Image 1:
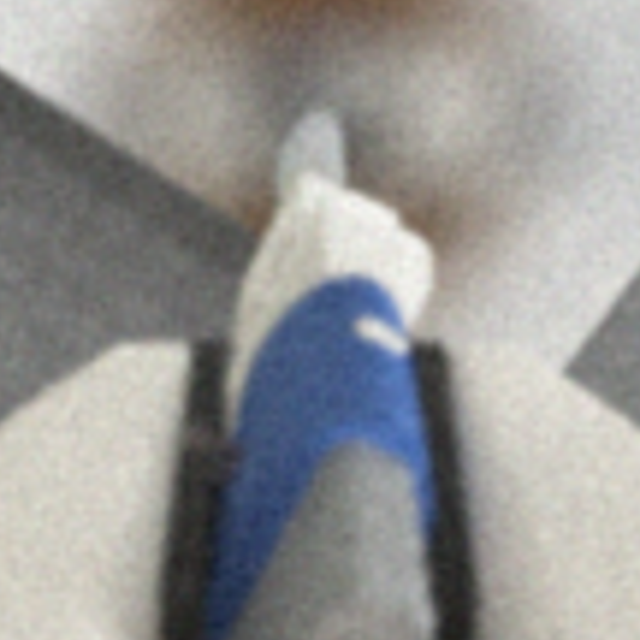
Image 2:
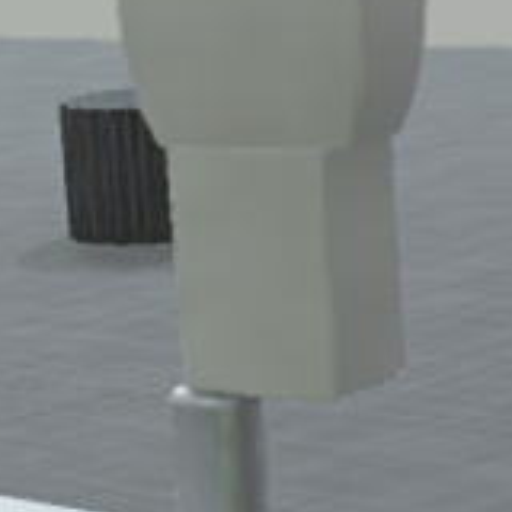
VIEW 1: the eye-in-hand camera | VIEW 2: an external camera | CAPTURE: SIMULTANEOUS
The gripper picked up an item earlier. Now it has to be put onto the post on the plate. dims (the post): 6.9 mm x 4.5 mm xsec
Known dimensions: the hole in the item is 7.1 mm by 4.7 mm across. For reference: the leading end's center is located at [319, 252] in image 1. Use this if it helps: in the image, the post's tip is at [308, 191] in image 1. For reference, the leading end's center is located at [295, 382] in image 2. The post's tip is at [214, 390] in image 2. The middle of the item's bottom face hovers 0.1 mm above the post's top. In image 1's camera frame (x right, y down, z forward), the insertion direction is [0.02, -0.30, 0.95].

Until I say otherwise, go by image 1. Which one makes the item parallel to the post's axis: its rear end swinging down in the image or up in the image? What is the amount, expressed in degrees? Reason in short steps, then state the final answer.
Leading end at [319, 252]
50 mm back along its center line: [318, 461]
If it were straight, that would be at [318, 461]
The difference has a component of 0.0 px down in the image
At about 16.02 px/mm, that's 0.0 / 16.02 = 0.0 mm
Its rear end leans asin(0.0 / 50) = 0° that way
Answer: 0°
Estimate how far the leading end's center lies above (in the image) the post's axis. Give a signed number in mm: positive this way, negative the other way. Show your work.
Leading end at [319, 252], post at [308, 191]
Gap along the axis ≈ 0.1 mm
Pushed straight on, it lands at [319, 251]
Its miss has a component of 59.9 px down in the image
Scale that way ≈ 11.2 px/mm
Offset = 59.9 / 11.2 = 5.3 mm
Answer: -5.3
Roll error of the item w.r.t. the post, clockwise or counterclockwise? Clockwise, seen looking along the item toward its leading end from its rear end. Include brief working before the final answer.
Across its leading end, its midline runs from [270, 228] to [368, 275]
Matched to the post, that would run from [274, 222] to [364, 281]
So it's rolled about 8° counterclockwise
Answer: counterclockwise
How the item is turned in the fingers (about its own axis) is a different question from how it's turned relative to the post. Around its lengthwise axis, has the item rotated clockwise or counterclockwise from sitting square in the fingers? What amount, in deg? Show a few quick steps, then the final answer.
Across its leading end, its midline runs from [270, 228] to [368, 275]
Square in the fingers, that would run from [264, 251] to [374, 252]
So it's rolled about 26° clockwise
Answer: 26° clockwise
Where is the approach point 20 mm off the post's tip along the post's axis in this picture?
[306, 247]
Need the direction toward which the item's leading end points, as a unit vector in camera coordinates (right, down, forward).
[0.02, -0.30, 0.95]
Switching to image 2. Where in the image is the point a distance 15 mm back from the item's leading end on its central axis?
[280, 162]
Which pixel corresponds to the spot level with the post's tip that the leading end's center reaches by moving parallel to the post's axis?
[295, 384]
